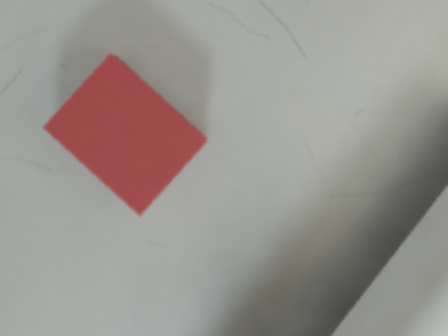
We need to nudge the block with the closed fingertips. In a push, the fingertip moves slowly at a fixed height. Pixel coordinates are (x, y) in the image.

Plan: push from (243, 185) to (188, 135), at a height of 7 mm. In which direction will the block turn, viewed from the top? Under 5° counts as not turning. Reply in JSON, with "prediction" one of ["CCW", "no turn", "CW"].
{"prediction": "CCW"}
